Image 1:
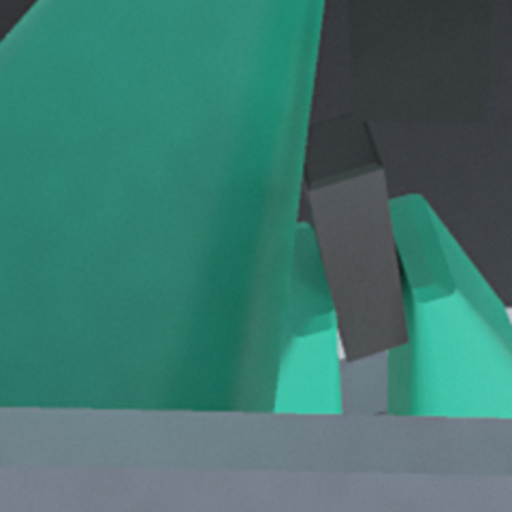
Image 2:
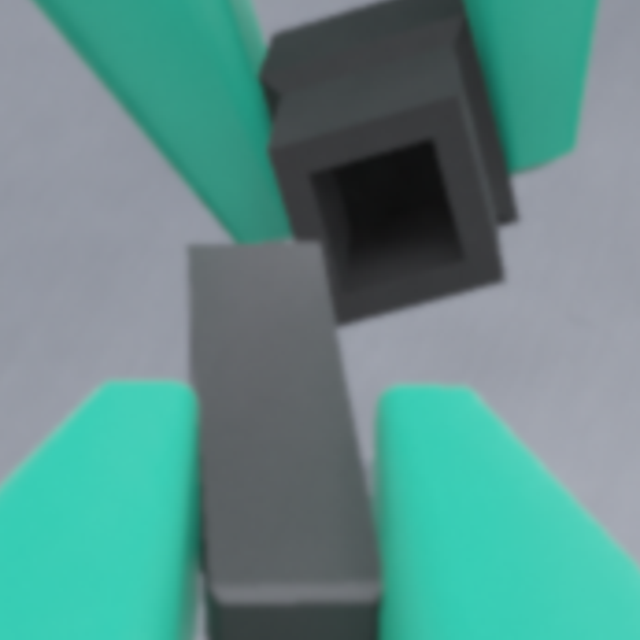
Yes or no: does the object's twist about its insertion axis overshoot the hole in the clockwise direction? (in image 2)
Yes
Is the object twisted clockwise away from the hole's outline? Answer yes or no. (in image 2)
Yes
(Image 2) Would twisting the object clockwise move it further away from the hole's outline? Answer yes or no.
Yes
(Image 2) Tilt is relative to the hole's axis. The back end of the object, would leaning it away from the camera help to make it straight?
No
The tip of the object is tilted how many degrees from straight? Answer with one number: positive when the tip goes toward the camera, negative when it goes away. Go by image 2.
+8°
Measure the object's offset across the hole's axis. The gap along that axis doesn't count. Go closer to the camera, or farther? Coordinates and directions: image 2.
Closer.
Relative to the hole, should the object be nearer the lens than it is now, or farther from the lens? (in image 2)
Nearer
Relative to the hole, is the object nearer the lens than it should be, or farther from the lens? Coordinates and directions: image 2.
Farther
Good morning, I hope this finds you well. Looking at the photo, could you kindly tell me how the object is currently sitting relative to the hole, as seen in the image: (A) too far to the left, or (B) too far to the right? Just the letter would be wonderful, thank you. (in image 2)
A
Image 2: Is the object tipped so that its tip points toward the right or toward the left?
Its tip points toward the left.
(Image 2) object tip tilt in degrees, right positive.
-8
